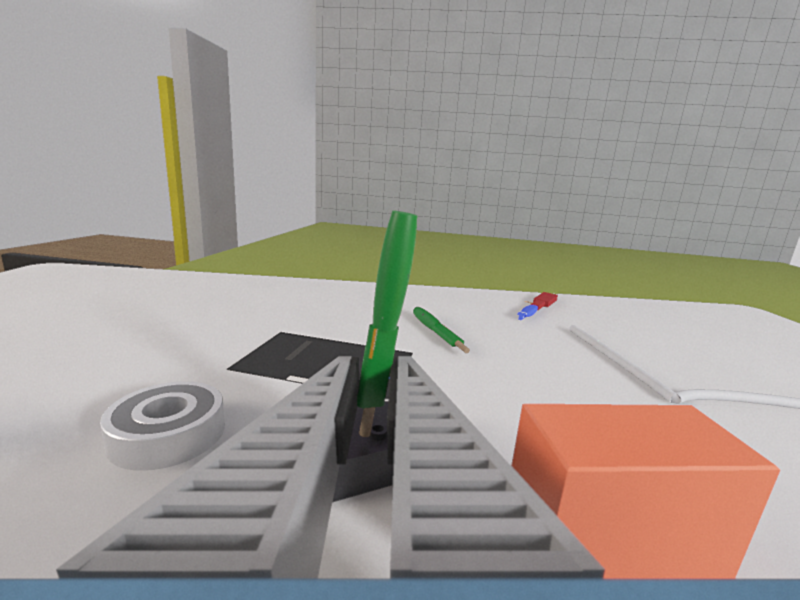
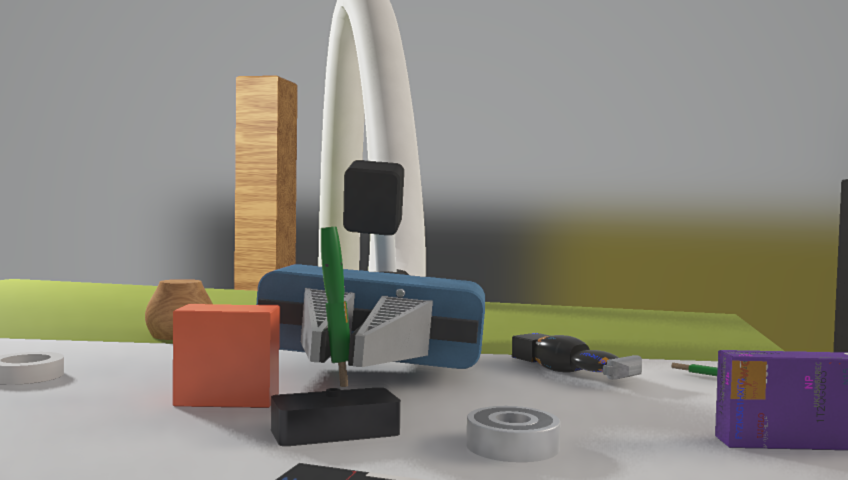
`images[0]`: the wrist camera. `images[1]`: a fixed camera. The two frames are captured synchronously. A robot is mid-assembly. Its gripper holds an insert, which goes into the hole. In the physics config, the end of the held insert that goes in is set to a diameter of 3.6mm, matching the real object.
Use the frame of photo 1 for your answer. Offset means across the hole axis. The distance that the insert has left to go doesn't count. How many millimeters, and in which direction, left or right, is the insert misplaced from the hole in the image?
4 mm, left
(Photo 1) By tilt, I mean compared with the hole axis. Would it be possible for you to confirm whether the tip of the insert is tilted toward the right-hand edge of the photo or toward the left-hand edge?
It is tilted toward the left-hand edge.
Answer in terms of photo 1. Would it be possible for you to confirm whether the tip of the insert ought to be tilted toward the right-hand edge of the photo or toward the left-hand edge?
It ought to be tilted toward the right-hand edge.
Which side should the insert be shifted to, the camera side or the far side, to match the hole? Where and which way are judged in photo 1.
The far side, 4 mm.
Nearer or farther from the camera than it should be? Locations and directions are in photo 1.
nearer
